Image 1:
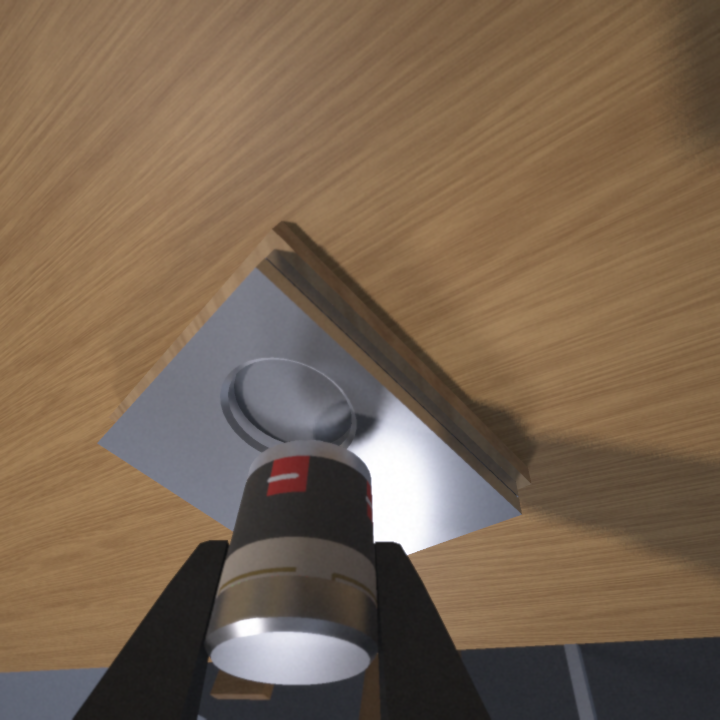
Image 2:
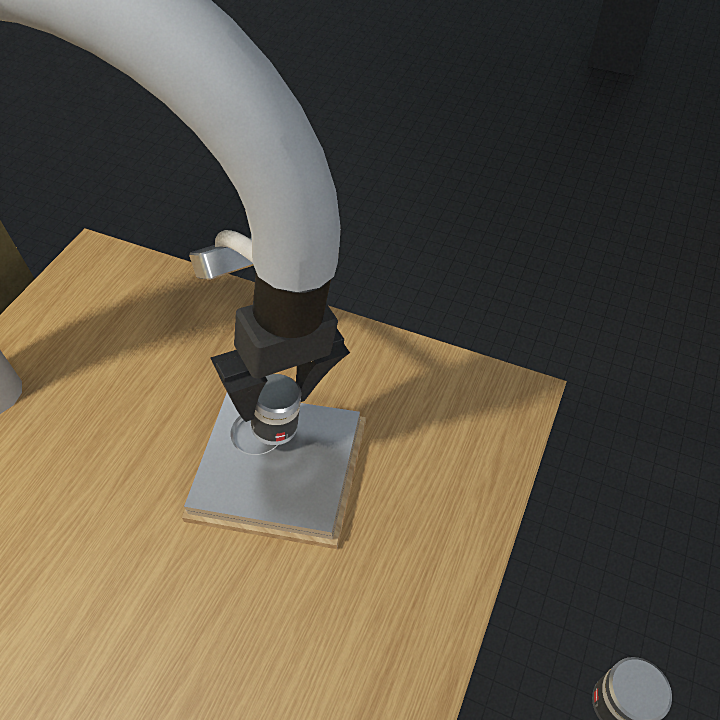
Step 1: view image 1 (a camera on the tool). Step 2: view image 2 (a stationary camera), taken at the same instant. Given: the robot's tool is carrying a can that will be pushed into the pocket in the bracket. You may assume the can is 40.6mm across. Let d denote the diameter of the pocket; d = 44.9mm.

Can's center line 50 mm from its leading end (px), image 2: (276, 392)
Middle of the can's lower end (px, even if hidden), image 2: (273, 426)

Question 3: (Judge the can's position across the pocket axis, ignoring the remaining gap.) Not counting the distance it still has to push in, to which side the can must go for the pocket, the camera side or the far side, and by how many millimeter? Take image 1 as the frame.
To the camera side, 8.3 mm.

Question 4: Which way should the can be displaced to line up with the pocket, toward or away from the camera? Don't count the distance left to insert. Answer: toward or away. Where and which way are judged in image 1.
toward
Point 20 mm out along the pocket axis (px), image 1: (266, 460)

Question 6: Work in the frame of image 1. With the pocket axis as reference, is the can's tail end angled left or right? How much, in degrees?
Right, 10 degrees
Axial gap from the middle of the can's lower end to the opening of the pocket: 13.7 mm
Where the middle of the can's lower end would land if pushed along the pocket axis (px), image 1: (321, 446)
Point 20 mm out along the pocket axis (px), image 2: (254, 419)

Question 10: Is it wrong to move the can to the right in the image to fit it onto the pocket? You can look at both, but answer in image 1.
Yes

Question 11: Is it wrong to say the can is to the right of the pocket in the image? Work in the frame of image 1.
No
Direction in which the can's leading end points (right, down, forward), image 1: [-0.01, -0.61, 0.79]
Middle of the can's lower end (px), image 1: (311, 476)
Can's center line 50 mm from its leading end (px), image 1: (292, 655)
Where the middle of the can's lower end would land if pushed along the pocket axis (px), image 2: (276, 434)
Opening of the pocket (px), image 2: (257, 431)
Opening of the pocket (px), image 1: (287, 415)

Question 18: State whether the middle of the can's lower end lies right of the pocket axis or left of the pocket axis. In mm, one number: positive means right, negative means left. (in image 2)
14.6
